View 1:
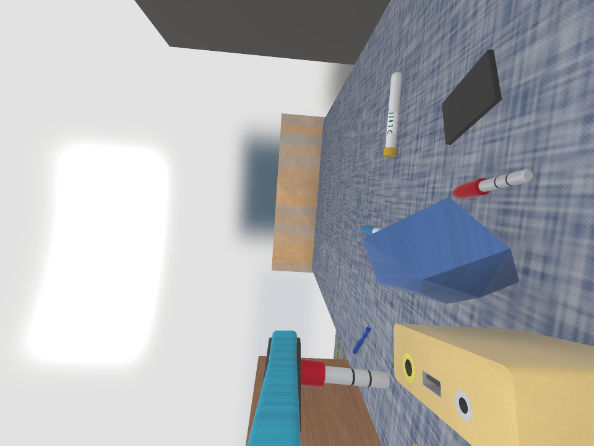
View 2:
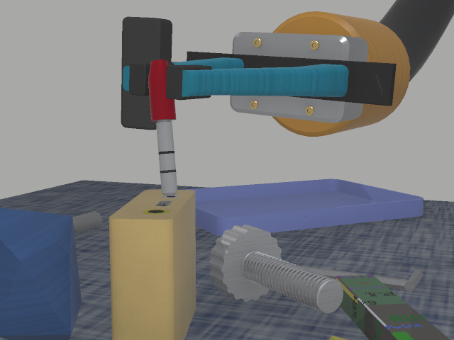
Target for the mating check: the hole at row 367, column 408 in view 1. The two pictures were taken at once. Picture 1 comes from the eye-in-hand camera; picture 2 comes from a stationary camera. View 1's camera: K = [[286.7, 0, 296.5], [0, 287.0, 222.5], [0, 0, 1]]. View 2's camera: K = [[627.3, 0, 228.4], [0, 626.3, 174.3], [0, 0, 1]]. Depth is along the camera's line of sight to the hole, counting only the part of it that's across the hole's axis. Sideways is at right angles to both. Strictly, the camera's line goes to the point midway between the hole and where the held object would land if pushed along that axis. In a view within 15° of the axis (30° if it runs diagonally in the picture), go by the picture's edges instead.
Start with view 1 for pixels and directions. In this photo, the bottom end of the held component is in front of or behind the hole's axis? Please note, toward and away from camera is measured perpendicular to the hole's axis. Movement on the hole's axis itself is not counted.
Behind

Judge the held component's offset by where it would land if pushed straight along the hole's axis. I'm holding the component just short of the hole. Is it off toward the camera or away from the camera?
It's off away from the camera.

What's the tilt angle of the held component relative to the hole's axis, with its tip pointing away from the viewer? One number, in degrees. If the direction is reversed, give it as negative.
8

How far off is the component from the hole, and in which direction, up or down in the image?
5.1 mm down
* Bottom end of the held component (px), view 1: (388, 380)
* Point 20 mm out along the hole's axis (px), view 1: (362, 366)
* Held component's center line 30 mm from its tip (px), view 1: (321, 373)
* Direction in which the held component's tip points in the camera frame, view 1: [0.97, 0.17, 0.15]
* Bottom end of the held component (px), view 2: (169, 195)
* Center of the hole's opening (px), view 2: (156, 211)
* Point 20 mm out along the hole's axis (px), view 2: (155, 162)
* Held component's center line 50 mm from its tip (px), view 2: (159, 70)
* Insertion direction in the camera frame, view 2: [0.00, 0.99, 0.13]
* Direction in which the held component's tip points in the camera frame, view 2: [0.08, 1.00, 0.01]
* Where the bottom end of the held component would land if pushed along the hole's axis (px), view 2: (170, 213)
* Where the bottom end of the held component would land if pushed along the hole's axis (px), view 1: (404, 380)
